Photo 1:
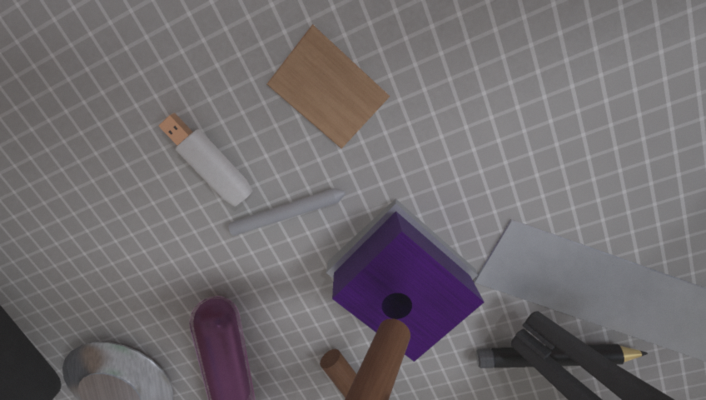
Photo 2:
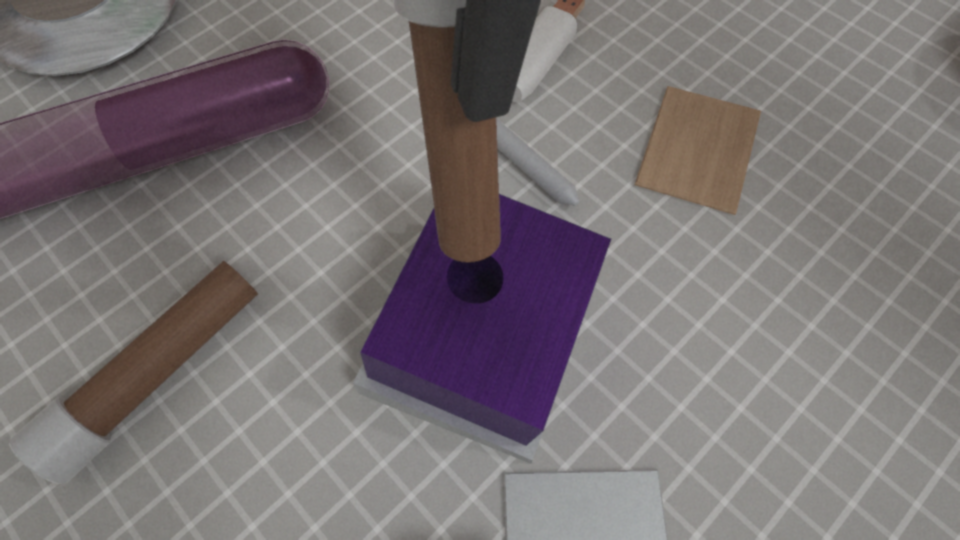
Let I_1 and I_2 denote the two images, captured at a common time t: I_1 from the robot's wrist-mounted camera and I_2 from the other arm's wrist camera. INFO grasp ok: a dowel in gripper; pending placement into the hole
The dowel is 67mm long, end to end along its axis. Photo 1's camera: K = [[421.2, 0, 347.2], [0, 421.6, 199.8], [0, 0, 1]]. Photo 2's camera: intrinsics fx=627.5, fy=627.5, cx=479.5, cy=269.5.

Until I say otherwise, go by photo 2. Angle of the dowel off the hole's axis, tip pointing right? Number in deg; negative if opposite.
+11

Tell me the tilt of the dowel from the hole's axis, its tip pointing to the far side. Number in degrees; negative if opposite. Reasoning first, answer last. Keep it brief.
If it were straight, the dowel would be seen about 27° from end-on
It's seen about 45° from end-on
Its rear end leans 45 - 27 = 18° to the far side, so its tip points to the near side
So: -18

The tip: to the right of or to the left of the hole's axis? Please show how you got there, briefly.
Tip at (469, 239), hole at (475, 276)
Gap along the axis ≈ 16.5 mm
Pushed straight in, it lands at (464, 269)
Its miss has a component of 12.4 px left
Scale that way ≈ 4.08 px/mm
Offset = 12.4 / 4.08 = 3.0 mm
So: Left

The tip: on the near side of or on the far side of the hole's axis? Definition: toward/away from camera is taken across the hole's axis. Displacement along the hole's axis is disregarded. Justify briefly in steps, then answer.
Photo 2: tip at (469, 239), hole at (475, 276)
Photo 1: tip at (394, 332), hole at (396, 306)
Let g be the gap along the axis, d the offset away from photo 2's camera, and s the offset to the right in photo 2
s ≈ -3.0 mm
In photo 2 it looks 7.8 mm out along the axis: 0.4 g + 0.92 d + 0.02 s = 7.8
In photo 1 it looks 10.4 mm out along the axis: 0.57 g - 0.55 d - 0.61 s = 10.4
Solving: g = 16.4 mm, d = 1.4 mm
So: Far side
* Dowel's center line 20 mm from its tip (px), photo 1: (381, 364)
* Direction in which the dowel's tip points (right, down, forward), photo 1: [0.35, -0.34, 0.87]
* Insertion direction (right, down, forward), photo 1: [0.00, -0.34, 0.94]
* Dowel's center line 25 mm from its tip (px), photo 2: (461, 147)
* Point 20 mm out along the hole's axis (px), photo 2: (483, 240)
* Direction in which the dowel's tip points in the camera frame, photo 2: [0.05, 0.67, 0.74]
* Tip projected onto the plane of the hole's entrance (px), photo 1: (390, 309)

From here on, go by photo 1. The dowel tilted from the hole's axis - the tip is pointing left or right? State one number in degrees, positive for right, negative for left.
+20

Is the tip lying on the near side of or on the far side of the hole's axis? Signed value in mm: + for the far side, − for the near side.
+1.4

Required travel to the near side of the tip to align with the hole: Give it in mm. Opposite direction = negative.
+1.4
